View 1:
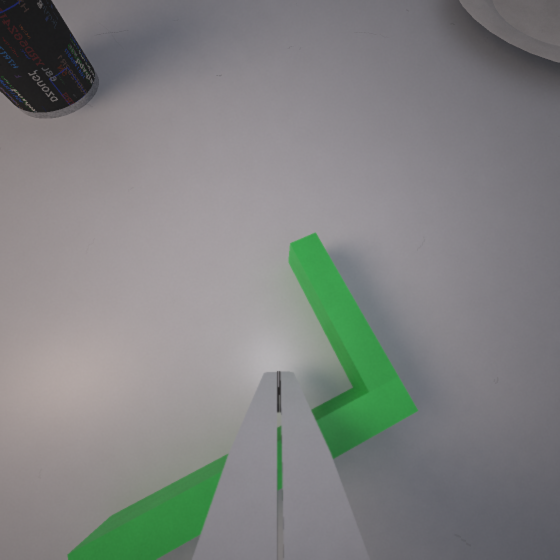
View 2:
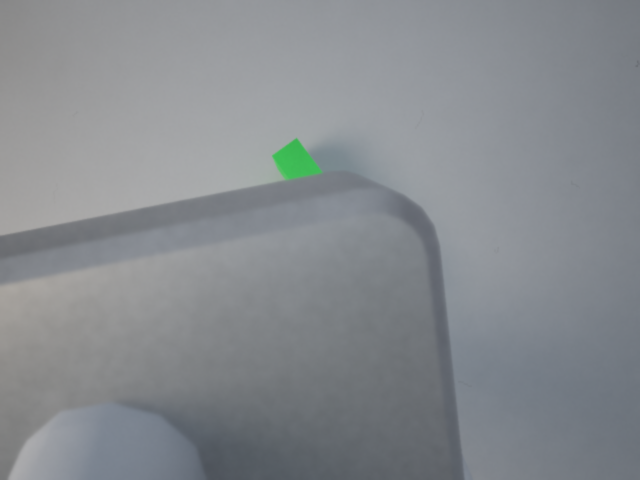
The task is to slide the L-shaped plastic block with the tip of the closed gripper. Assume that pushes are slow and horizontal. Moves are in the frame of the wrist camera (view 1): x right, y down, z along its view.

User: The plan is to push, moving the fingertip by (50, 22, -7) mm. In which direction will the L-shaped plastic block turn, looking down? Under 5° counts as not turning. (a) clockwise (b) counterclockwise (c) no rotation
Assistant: a

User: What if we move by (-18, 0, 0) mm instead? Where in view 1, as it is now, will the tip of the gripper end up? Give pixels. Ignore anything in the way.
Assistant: (242, 375)
